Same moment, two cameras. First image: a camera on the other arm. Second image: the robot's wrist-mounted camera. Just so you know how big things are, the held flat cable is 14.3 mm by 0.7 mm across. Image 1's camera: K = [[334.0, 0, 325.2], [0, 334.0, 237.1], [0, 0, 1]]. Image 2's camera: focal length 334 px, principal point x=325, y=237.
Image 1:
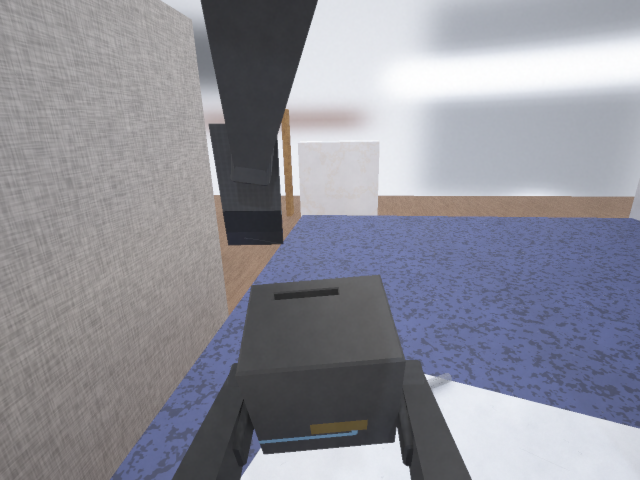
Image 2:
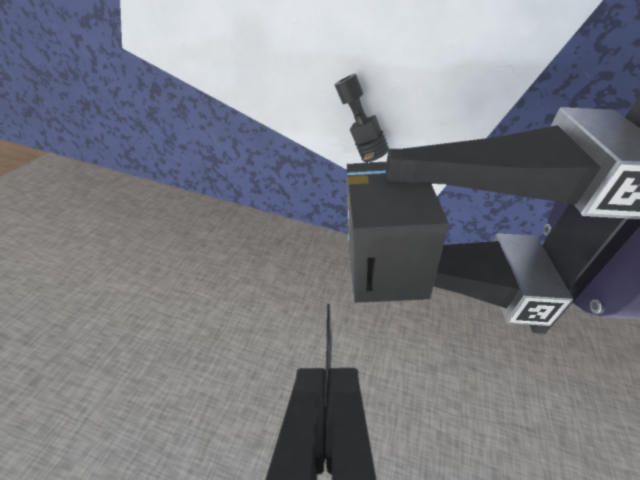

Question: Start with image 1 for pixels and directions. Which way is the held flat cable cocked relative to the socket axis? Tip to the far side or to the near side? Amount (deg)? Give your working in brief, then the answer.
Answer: Tip at x=256, y=244
10 mm back along its center line: x=252, y=210
If it were straight, that would be at x=249, y=211
The difference has a component of 0.4 px to the far side
At about 1.98 px/mm, that's 0.4 / 1.98 = 0.2 mm
Its back end leans asin(0.2 / 10) = 1° that way, so its tip points to the near side
So: near side, 1 deg
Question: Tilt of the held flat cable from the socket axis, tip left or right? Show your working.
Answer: Tip at x=256, y=244
10 mm back along its center line: x=252, y=210
If it were straight, that would be at x=249, y=211
The difference has a component of 3.4 px right
At about 4.15 px/mm, that's 3.4 / 4.15 = 0.8 mm
Its back end leans asin(0.8 / 10) = 5° that way, so its tip points left
So: left
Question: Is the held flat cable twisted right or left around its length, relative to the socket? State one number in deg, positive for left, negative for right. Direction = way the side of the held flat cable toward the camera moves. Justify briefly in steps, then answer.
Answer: Across its tip, its midline runs from x=228, y=244 to x=283, y=243
Matched to the socket, that would run from x=228, y=244 to x=283, y=243
So it's rolled about 0°
So: 0
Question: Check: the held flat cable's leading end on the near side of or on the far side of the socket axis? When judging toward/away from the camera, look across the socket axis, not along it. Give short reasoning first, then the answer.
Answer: Image 1: tip at x=256, y=244, socket at x=305, y=293
Image 2: tip at x=329, y=318, socket at x=370, y=275
Let g be the gap along the axis, d the offset away from image 1's camera, and s the offset to the right in image 1
s ≈ -10.1 mm
In image 1 it looks 14.4 mm out along the axis: 0.72 g + 0.69 d + 0.06 s = 14.4
In image 2 it looks -14.7 mm across the axis (right is positive): -1.0 d - 0.04 s = -14.7
Solving: g = 6.4 mm, d = 15.1 mm
So: far side
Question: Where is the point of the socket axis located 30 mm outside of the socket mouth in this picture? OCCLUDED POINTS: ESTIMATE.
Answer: x=291, y=179
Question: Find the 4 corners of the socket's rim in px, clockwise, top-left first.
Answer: x=273, y=293, x=337, y=287, x=338, y=294, x=272, y=299
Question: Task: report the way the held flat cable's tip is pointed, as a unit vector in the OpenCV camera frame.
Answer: [-0.02, 0.84, 0.54]
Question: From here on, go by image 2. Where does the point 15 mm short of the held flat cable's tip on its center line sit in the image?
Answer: x=328, y=361
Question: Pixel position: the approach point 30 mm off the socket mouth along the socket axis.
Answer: x=384, y=371
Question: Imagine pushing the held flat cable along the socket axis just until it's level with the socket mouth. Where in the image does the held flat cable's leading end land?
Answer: x=329, y=302
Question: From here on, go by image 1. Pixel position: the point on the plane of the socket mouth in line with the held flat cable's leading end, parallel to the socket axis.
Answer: x=260, y=262
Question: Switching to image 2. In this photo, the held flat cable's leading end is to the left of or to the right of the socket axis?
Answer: left
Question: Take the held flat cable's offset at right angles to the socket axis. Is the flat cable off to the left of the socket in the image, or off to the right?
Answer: It's off to the left.
